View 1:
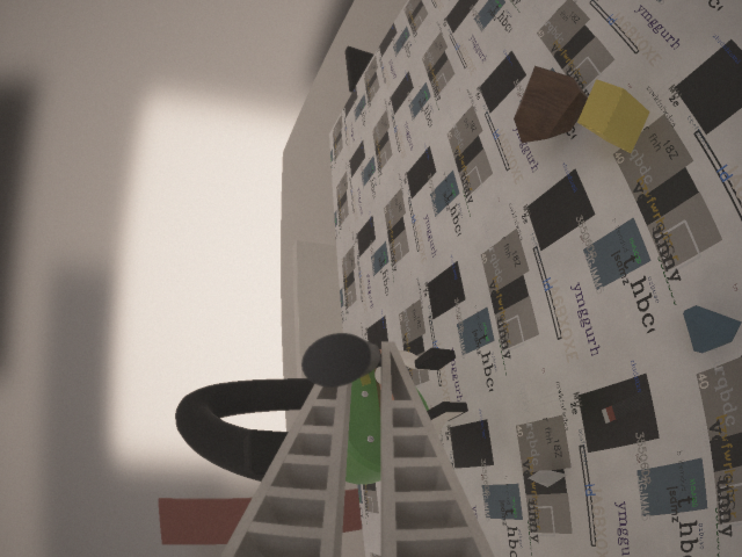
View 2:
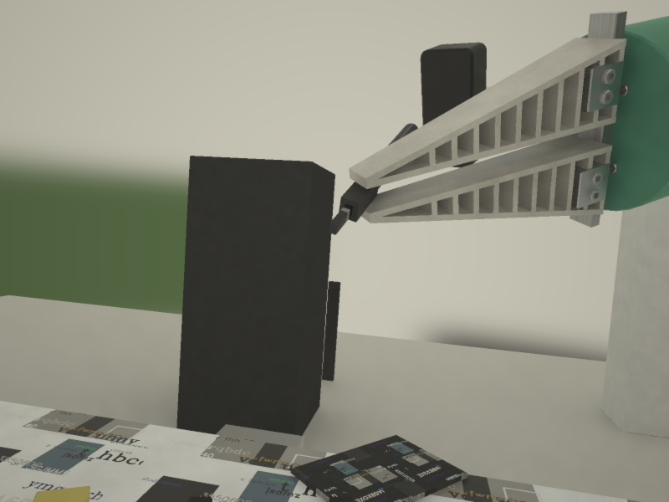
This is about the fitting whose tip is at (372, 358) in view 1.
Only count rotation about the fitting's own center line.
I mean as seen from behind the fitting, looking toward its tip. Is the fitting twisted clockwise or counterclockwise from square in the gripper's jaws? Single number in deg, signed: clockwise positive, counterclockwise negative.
-17.5
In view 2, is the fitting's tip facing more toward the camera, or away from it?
Toward
